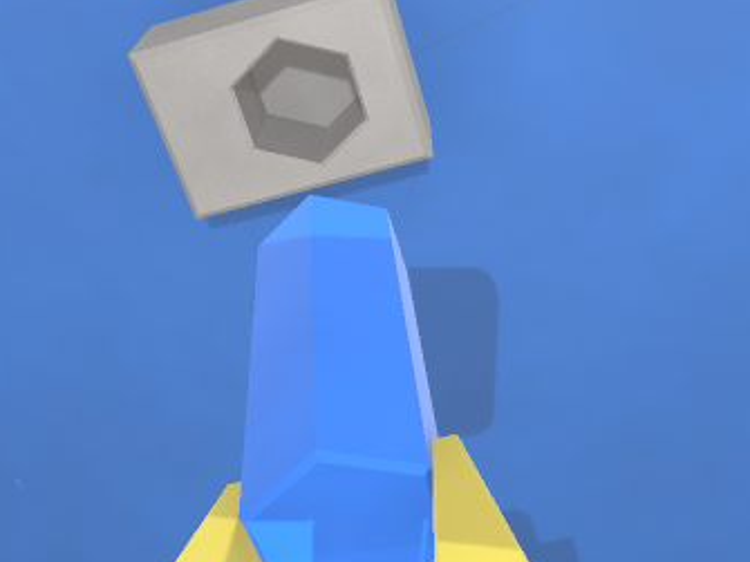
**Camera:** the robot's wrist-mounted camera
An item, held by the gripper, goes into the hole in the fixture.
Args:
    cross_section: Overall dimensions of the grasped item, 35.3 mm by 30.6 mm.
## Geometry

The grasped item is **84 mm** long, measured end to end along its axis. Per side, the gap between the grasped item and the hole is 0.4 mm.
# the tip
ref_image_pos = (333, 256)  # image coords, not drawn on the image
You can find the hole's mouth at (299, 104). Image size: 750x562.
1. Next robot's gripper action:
Tilt the item's tail end 5.1 deg to the left, pivoting on its tip. Move the item 14.7 mm to the left and 18.9 mm toward the viewer. Then guide it straight in.
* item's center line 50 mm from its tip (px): (342, 394)
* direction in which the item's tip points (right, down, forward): [-0.06, -0.48, 0.88]
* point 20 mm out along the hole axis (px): (292, 132)
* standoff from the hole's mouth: 44.5 mm
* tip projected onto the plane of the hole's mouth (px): (342, 177)
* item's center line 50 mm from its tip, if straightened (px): (319, 385)
